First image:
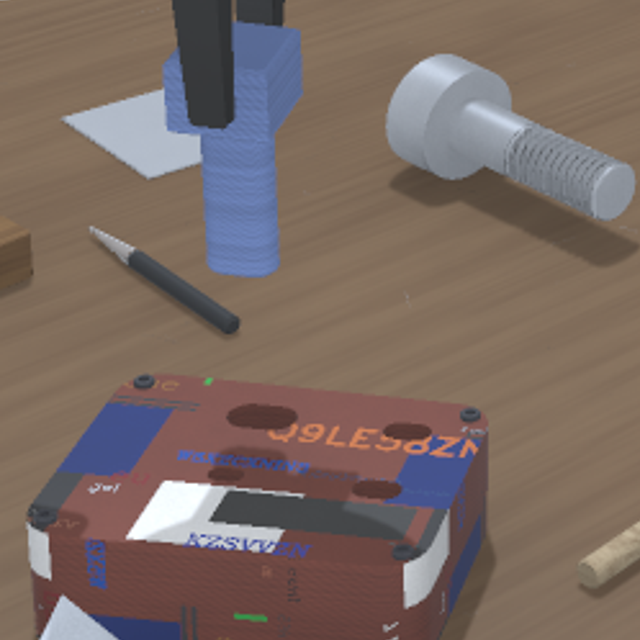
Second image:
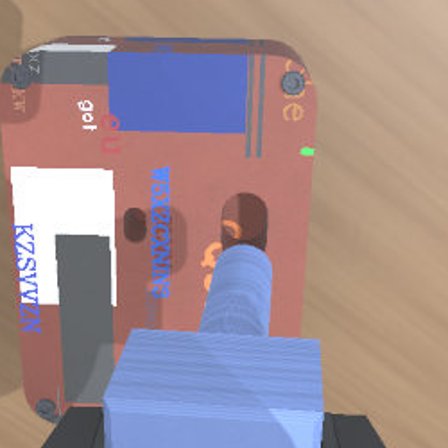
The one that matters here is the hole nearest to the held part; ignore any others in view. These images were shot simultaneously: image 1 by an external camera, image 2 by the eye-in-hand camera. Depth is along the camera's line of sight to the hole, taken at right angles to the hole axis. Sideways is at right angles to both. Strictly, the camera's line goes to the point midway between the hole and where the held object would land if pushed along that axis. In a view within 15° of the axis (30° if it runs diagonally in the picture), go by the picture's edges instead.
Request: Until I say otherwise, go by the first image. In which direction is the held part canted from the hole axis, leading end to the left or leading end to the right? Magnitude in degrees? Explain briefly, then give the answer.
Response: Leading end at [243, 266]
50 mm back along its center line: [234, 89]
If it were straight, that would be at [237, 84]
The difference has a component of 2.8 px to the left
At about 4.54 px/mm, that's 2.8 / 4.54 = 0.6 mm
Its tail end leans asin(0.6 / 50) = 1° that way, so its leading end points to the right
Answer: Right, 1°

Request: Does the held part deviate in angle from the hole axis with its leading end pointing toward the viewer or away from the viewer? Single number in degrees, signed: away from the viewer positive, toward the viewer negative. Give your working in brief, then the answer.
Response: If it were straight, the held part would be seen about 60° from end-on
It's seen about 57° from end-on
Its tail end leans 60 - 57 = 3° toward the viewer, so its leading end points away from the viewer
Answer: +3

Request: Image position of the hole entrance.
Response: [262, 417]

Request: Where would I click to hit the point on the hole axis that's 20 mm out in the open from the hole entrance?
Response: [260, 349]

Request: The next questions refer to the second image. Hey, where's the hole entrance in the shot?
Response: [244, 228]

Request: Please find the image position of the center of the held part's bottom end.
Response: [242, 287]

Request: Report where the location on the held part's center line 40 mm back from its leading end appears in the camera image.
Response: [224, 399]

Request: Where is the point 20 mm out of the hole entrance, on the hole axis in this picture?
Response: [243, 258]

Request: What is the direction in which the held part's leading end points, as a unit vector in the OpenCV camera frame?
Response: [0.11, -0.42, 0.90]

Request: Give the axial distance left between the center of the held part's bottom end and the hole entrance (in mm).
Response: 43.8 mm

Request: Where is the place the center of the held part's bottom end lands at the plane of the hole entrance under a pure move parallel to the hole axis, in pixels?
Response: [243, 215]

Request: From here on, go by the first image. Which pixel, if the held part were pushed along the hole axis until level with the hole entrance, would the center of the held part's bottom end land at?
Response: [248, 416]

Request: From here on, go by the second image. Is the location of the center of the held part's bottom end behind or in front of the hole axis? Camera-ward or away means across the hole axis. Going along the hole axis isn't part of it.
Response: In front

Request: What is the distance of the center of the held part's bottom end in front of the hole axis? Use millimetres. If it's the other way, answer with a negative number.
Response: +3.3

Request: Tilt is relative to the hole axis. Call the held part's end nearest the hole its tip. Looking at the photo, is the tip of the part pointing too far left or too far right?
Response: It's pointing too far right.
